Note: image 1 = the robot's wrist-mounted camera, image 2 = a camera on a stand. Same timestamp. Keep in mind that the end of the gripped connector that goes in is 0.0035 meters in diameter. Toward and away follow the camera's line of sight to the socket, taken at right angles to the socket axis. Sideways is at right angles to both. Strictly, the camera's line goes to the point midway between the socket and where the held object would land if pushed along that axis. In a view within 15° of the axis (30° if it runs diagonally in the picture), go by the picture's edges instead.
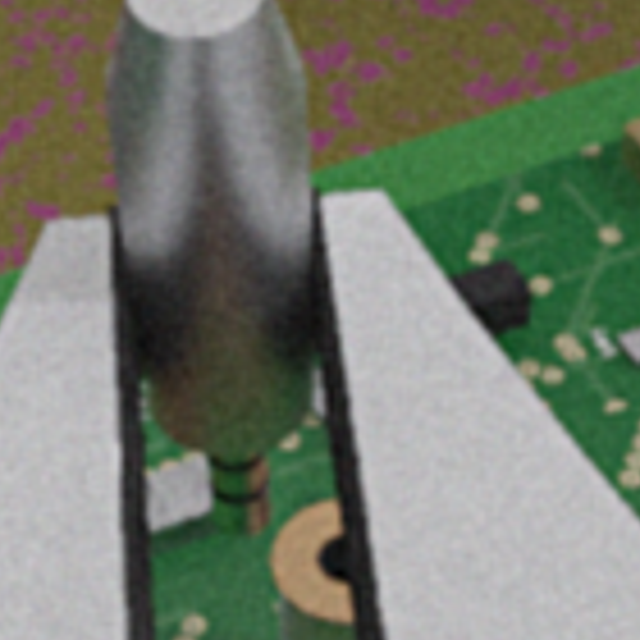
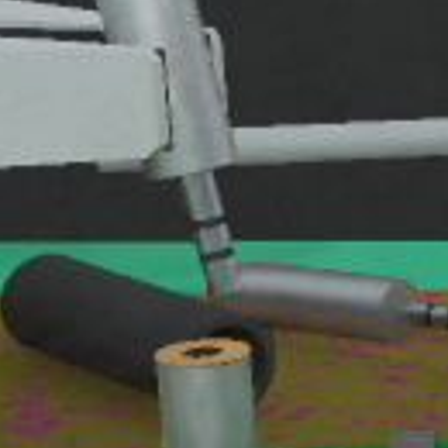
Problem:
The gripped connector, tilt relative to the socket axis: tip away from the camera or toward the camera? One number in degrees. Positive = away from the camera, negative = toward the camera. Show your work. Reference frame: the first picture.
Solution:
If it were straight, the gripped connector would be seen about 41° from end-on
It's seen about 31° from end-on
Its top leans 41 - 31 = 10° toward the camera, so its tip points away from the camera
So: 10

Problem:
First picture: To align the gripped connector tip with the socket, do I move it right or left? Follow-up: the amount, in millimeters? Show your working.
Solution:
Tip at [242, 516], socket at [350, 558]
Gap along the axis ≈ 4.4 mm
Pushed straight in, it lands at [246, 565]
Its miss has a component of 104.4 px left
Scale that way ≈ 16.68 px/mm
Offset = 104.4 / 16.68 = 6.3 mm
So: Right, 6.3 mm

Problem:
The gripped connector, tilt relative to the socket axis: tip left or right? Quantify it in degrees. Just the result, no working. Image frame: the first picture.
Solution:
Left, 1 degree
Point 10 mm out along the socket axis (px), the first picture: [344, 444]
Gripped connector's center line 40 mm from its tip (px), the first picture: [203, 71]
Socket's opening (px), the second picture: [202, 352]
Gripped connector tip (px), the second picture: [228, 296]
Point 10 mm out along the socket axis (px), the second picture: [194, 258]
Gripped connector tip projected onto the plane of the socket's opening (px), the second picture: [231, 336]
